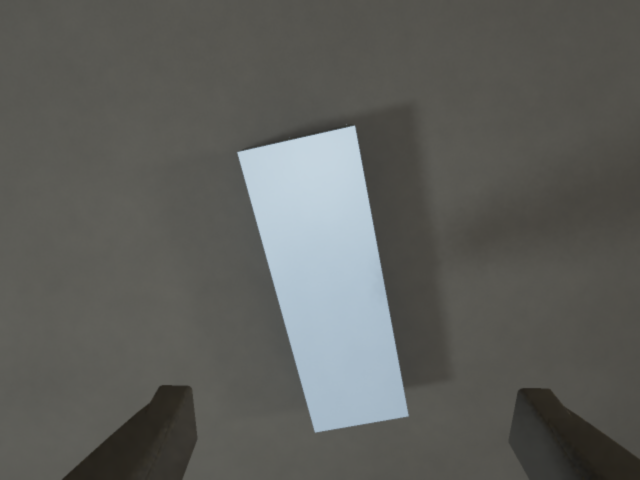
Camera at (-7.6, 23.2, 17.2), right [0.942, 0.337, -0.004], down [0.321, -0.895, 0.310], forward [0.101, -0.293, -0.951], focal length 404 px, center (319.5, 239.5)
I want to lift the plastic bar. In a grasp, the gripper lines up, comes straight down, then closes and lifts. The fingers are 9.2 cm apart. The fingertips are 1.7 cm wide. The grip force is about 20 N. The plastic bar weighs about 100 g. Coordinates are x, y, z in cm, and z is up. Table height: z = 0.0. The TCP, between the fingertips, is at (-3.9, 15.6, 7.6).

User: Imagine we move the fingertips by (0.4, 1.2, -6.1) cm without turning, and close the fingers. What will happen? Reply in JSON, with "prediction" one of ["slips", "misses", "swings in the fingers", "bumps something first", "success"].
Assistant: {"prediction": "success"}

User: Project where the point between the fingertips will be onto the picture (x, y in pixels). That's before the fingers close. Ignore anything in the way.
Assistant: (362, 293)

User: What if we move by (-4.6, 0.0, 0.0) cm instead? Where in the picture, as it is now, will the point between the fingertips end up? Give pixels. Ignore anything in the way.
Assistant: (200, 369)

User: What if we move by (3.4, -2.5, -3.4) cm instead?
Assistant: (403, 425)

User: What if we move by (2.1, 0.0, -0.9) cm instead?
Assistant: (413, 412)
